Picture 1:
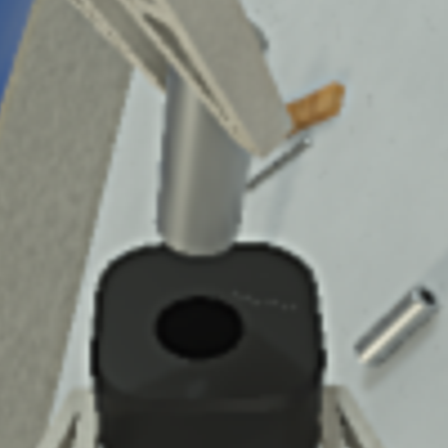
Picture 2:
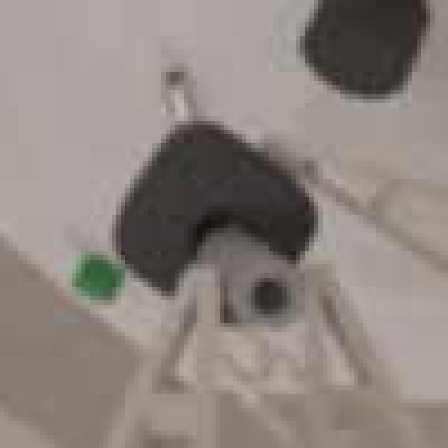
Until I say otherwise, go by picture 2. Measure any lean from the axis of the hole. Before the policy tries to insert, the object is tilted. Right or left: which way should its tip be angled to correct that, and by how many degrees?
Right, 9 degrees
